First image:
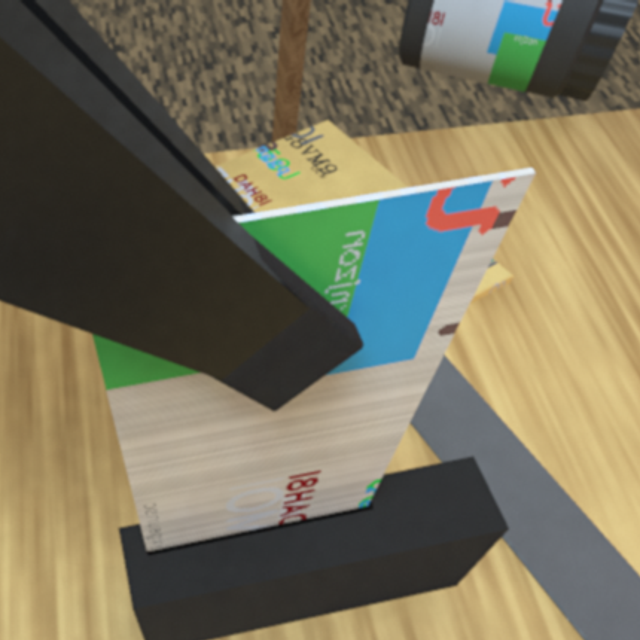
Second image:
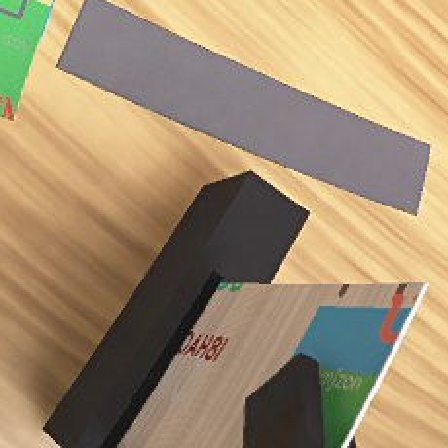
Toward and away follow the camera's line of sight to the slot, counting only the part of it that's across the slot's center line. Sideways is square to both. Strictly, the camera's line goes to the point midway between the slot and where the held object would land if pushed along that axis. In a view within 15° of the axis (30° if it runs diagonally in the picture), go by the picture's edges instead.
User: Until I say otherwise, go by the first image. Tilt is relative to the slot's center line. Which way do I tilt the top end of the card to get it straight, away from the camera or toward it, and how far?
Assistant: Away from the camera, 2 degrees
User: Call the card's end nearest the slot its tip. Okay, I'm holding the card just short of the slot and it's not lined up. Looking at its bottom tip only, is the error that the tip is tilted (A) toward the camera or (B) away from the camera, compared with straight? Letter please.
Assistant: B
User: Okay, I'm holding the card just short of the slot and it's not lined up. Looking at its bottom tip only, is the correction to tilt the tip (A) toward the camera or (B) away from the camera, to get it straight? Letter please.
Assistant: A
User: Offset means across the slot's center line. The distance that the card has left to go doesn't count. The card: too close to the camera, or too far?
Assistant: Too close
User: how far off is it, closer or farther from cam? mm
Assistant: closer, 1.7 mm
